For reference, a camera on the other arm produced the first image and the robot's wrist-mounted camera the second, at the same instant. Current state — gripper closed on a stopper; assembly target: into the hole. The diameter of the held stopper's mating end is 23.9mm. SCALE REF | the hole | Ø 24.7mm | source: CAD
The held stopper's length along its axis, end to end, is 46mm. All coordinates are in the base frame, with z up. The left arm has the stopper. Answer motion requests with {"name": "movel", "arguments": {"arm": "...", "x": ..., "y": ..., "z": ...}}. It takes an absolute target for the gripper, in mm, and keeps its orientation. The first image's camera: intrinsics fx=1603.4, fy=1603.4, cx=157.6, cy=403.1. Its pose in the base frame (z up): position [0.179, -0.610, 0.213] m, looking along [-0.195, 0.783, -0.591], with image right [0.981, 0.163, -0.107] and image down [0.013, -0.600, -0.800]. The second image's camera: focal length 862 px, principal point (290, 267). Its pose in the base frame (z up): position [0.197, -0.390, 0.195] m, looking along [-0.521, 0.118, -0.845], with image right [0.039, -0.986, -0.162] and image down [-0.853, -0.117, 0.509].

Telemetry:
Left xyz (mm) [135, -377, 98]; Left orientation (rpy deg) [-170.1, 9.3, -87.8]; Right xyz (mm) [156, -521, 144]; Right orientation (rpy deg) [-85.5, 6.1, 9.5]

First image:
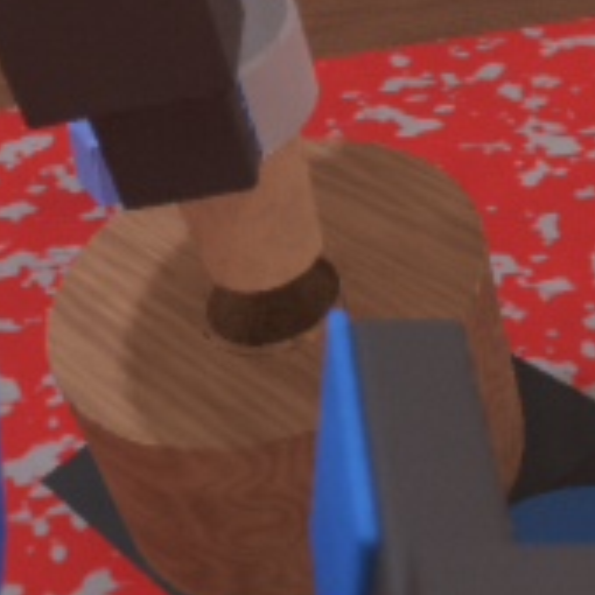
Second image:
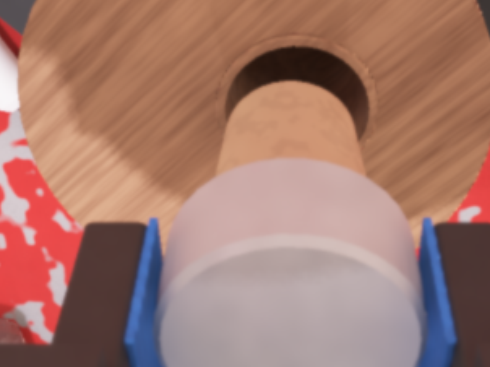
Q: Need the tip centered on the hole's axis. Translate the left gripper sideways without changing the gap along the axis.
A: {"name": "movel", "arguments": {"arm": "left", "x": 134, "y": -378, "z": 98}}
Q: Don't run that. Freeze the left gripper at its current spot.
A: {"name": "movel", "arguments": {"arm": "left", "x": 135, "y": -377, "z": 98}}
